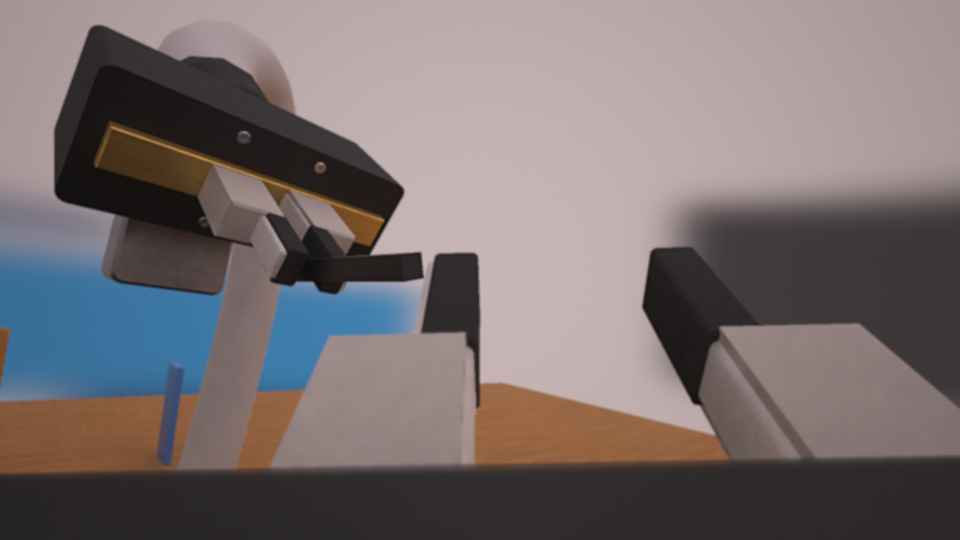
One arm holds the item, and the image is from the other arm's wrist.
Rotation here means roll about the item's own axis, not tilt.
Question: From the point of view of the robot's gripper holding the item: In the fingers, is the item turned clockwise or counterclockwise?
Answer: Clockwise
